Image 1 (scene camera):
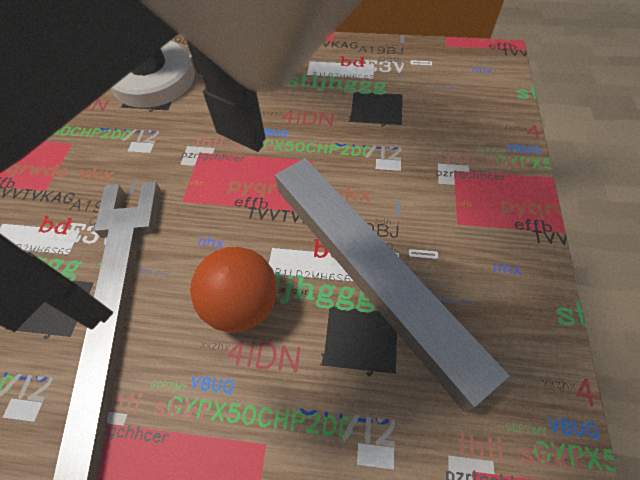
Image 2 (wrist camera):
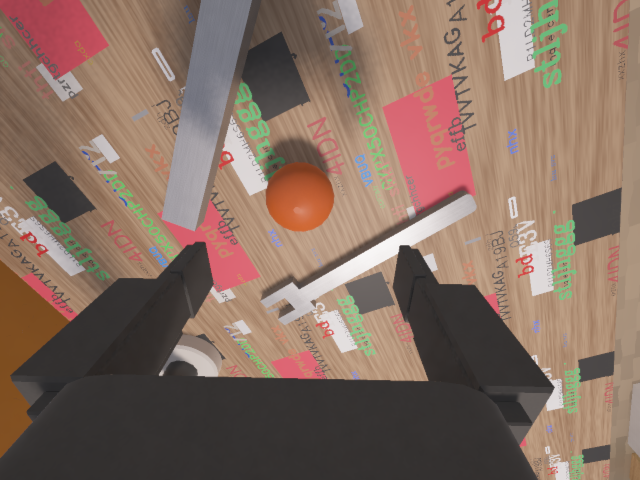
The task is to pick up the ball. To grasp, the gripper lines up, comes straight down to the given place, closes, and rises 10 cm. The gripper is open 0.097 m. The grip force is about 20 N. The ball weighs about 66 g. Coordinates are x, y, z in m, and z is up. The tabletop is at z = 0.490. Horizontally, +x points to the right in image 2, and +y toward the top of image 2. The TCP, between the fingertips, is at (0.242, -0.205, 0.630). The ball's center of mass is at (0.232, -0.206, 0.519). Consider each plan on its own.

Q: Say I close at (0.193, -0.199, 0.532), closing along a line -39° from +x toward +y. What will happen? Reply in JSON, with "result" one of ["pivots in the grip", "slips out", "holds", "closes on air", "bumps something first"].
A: {"result": "bumps something first"}

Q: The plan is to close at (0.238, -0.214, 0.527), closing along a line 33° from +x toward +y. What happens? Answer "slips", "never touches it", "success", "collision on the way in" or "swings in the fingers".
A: success

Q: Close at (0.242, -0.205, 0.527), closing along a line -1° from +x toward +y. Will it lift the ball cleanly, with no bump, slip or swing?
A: Yes

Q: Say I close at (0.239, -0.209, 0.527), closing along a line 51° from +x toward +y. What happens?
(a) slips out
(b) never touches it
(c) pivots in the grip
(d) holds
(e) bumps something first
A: d

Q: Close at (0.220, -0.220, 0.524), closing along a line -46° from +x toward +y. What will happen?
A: It's held firmly, and lifts cleanly.

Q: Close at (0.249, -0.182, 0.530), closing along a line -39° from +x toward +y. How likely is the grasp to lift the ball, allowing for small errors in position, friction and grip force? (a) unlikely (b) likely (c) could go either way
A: a

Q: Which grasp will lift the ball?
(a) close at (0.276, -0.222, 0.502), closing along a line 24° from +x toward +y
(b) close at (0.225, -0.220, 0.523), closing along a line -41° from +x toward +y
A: (b)

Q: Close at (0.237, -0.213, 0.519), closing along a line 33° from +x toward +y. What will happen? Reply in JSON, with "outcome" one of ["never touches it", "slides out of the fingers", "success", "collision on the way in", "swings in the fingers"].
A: {"outcome": "success"}
